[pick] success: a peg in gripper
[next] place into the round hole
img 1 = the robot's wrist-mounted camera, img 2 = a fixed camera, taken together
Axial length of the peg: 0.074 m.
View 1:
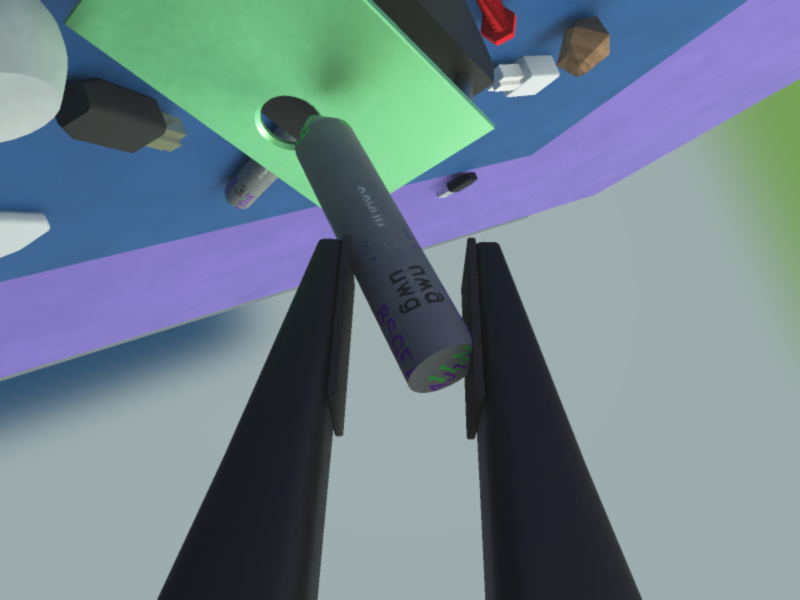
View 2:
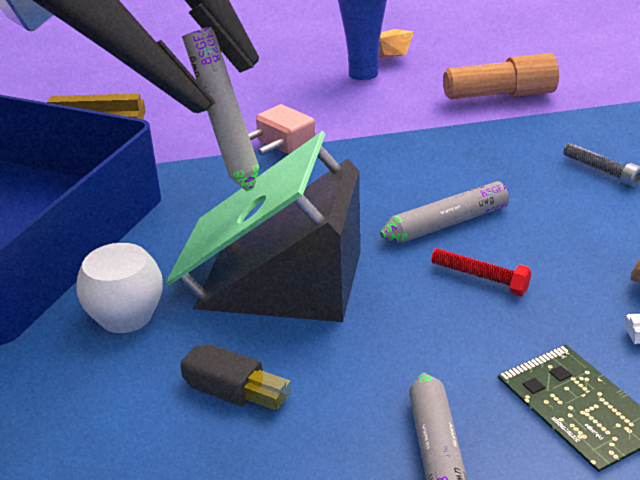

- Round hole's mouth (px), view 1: (290, 123)
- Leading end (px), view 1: (313, 121)
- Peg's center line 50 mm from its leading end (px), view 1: (394, 273)
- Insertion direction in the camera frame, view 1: [0.06, -0.81, 0.58]
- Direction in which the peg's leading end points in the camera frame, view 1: [-0.39, -0.74, 0.54]
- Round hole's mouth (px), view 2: (251, 209)
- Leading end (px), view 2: (250, 190)
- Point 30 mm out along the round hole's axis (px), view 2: (205, 161)
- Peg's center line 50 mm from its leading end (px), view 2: (214, 83)
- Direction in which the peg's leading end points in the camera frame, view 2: [0.30, 0.94, 0.17]
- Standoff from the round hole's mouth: 5 mm
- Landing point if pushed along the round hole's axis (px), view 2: (257, 197)
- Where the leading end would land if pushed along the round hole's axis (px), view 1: (315, 107)
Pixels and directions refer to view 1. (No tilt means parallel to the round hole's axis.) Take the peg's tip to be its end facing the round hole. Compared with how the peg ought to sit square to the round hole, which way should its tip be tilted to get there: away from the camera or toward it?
Toward it
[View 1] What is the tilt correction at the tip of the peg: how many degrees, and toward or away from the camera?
9° toward the camera
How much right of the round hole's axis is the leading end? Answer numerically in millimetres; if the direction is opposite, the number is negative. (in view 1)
5
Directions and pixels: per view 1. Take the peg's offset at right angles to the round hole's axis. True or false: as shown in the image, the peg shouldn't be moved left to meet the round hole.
False
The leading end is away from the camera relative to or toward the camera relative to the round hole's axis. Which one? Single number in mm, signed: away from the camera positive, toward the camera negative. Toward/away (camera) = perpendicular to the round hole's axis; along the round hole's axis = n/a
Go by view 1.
-7
